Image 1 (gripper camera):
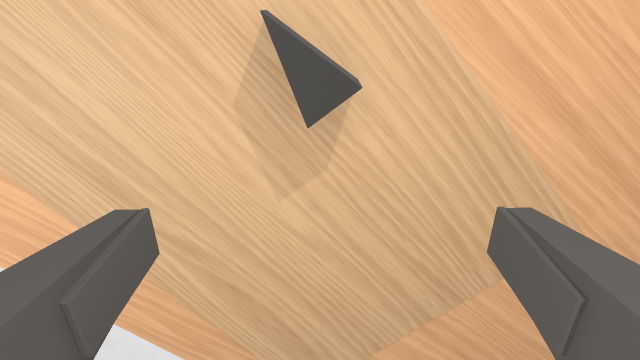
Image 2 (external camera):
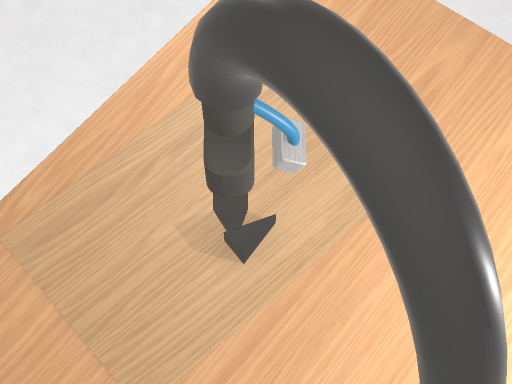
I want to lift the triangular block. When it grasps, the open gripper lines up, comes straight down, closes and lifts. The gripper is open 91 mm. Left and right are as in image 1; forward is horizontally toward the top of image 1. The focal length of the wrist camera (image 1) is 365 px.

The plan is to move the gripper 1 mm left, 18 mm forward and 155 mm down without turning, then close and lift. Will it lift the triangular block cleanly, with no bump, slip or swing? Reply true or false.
true

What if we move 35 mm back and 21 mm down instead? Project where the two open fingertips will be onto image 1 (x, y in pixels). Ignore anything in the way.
(196, 281) and (447, 280)

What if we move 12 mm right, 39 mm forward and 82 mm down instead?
(244, 47) and (457, 46)

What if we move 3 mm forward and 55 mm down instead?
(209, 148) and (435, 147)
